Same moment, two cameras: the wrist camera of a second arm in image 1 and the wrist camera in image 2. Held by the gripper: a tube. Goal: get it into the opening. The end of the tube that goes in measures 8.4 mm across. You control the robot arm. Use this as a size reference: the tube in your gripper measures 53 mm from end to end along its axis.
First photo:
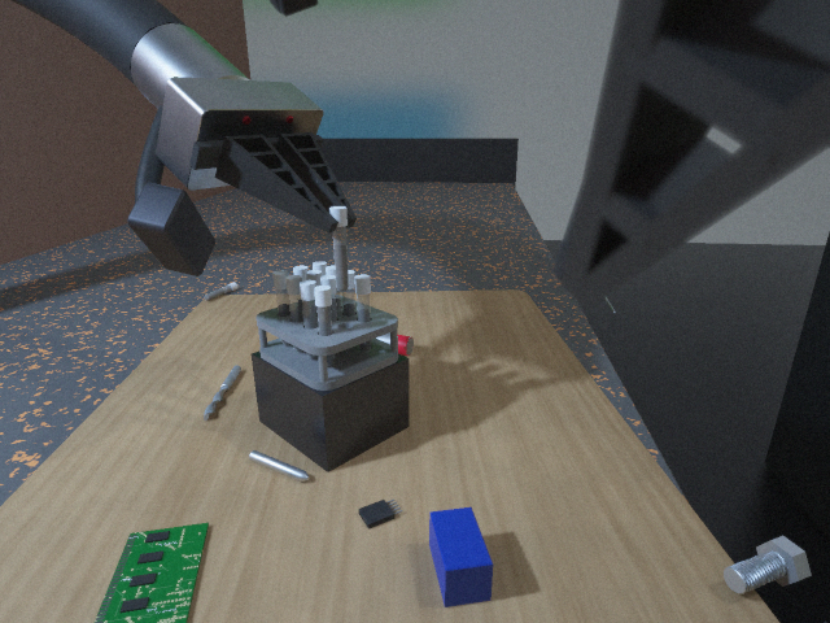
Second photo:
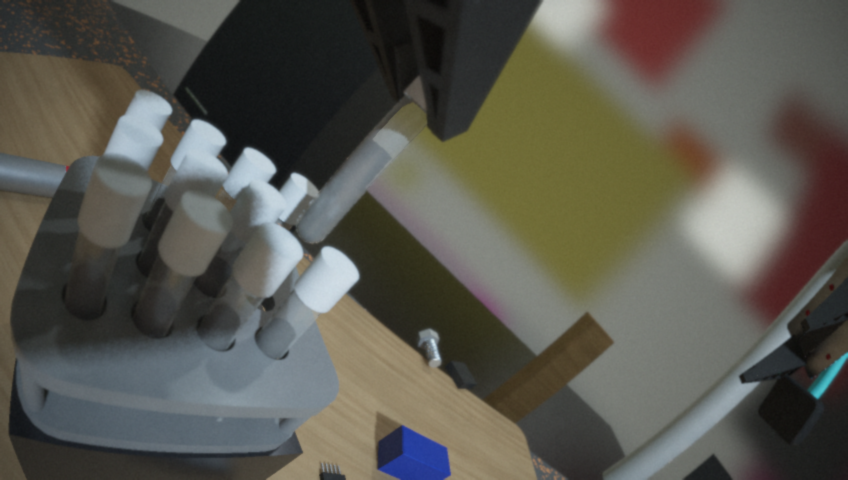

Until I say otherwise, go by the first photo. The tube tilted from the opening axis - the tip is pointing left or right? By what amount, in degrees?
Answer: 0.2 deg right
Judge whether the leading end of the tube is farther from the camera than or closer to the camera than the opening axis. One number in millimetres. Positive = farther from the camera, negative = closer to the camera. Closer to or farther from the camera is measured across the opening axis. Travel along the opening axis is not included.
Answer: 0.4
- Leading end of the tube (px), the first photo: [343, 292]
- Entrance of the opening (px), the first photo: [345, 326]
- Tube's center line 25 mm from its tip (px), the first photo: [340, 253]
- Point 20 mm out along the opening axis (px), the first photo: [343, 296]
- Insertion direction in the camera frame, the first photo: [0.00, 0.93, 0.36]
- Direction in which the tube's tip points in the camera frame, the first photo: [0.01, 0.93, 0.36]
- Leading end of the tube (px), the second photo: [303, 238]
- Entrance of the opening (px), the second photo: [259, 296]
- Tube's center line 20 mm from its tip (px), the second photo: [353, 178]
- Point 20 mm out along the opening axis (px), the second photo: [298, 247]
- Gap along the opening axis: 23.1 mm
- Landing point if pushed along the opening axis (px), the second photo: [258, 296]
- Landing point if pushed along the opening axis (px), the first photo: [344, 325]
